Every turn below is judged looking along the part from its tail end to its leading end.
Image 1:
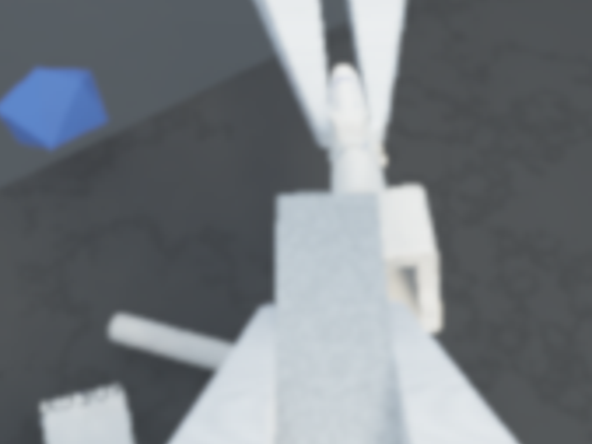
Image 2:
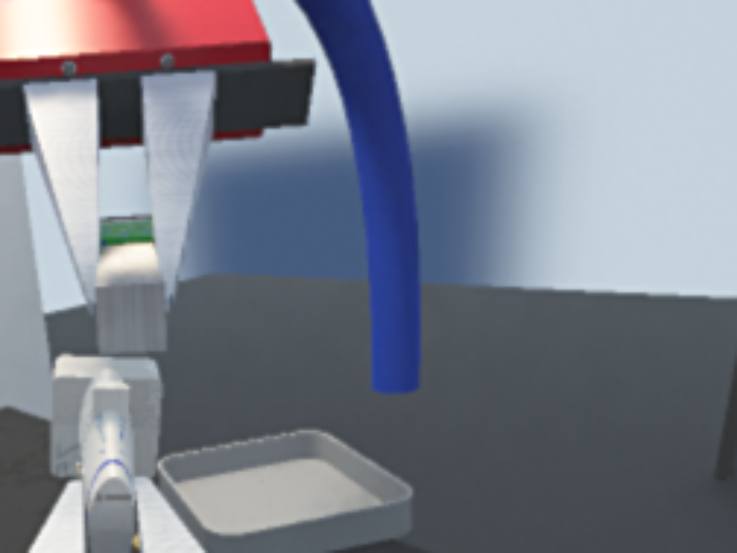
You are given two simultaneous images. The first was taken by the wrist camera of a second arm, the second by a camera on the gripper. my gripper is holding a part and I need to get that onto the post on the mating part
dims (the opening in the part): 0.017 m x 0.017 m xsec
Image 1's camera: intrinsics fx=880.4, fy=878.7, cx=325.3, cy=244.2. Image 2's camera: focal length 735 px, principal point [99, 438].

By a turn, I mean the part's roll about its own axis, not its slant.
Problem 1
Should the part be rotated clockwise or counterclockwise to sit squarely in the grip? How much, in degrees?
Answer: 6° counterclockwise
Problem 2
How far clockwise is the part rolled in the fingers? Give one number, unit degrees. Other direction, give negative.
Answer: +6
